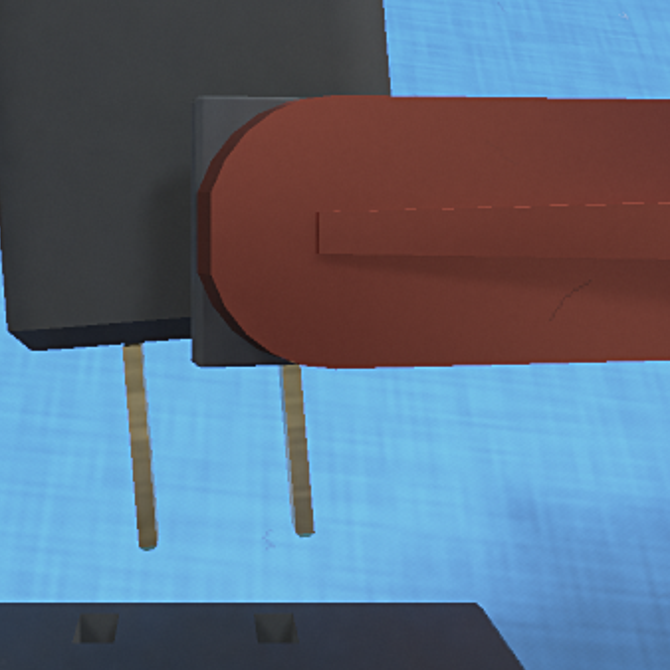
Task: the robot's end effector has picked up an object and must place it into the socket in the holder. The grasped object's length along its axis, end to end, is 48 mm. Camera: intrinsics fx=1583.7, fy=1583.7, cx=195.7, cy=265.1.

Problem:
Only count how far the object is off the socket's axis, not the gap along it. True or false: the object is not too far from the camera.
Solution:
False
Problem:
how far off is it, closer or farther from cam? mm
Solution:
farther, 18.4 mm
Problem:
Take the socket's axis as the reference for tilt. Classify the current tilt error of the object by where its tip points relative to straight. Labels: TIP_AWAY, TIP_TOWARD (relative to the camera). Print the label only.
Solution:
TIP_TOWARD
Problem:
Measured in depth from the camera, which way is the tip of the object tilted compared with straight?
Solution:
Toward the camera
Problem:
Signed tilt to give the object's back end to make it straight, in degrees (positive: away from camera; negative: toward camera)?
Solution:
-3°
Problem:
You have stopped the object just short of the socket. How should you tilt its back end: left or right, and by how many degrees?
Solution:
Right, 5°
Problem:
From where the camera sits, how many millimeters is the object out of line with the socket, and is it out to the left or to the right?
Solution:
3.1 mm, to the right
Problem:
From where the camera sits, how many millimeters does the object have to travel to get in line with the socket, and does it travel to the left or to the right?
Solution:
3.1 mm, to the left
